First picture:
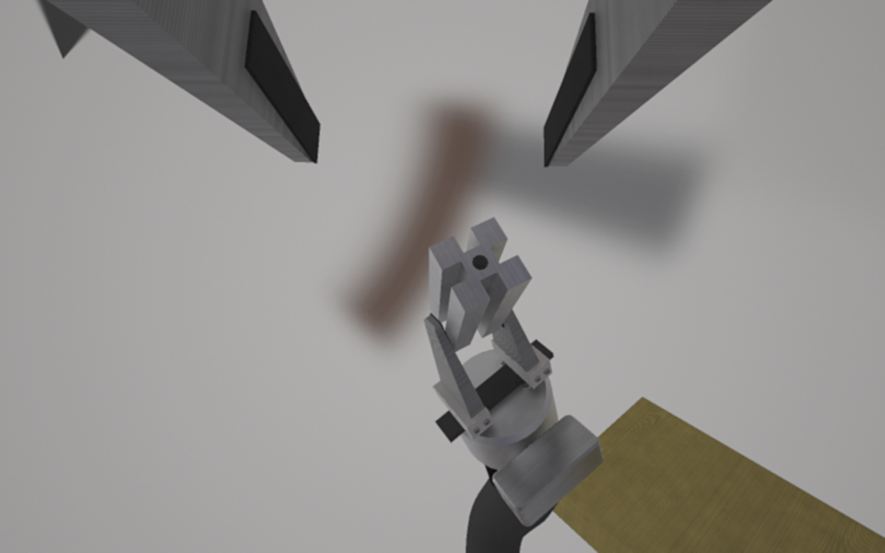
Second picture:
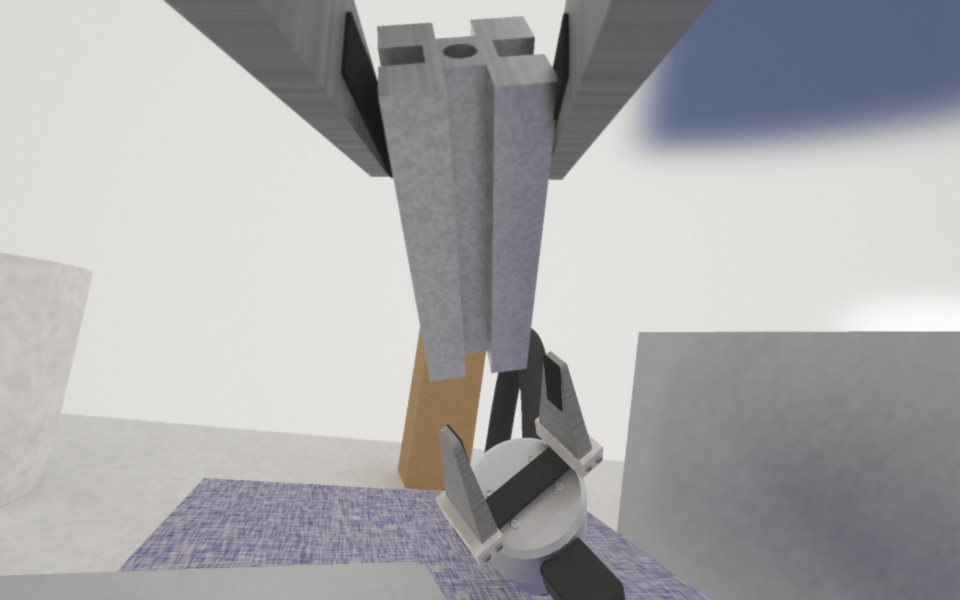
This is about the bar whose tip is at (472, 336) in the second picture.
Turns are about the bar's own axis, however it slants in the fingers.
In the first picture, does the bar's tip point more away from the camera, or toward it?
Toward

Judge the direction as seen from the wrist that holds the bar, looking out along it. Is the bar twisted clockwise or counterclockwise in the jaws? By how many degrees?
Counterclockwise, 10°

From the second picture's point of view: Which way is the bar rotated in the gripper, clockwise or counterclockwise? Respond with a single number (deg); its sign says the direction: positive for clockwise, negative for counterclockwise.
-10
